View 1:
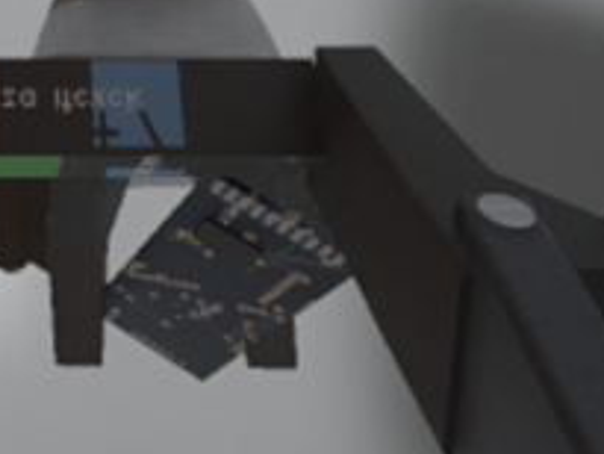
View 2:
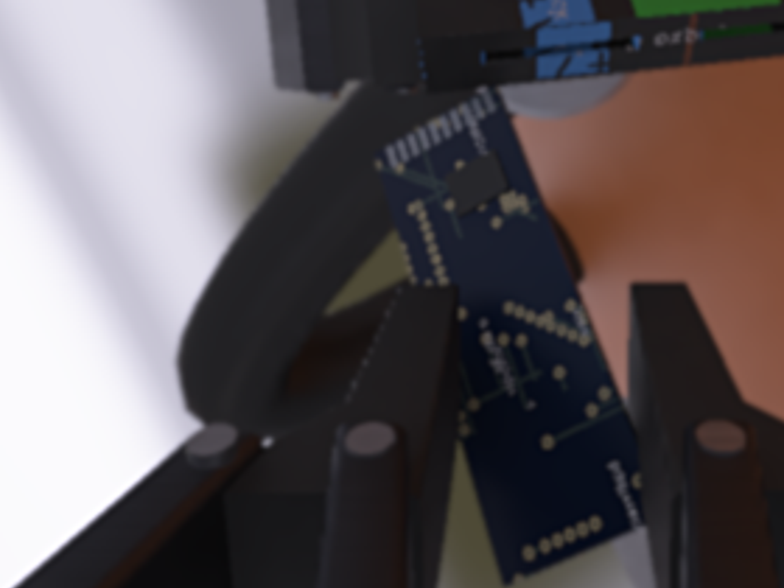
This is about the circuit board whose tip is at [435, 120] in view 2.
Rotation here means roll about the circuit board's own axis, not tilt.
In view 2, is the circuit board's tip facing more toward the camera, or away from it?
away
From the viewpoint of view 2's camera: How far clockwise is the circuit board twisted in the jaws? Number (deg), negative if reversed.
-25
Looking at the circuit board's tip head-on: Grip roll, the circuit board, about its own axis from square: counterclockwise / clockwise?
clockwise
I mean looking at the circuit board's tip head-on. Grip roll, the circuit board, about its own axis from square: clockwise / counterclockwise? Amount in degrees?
25 deg clockwise
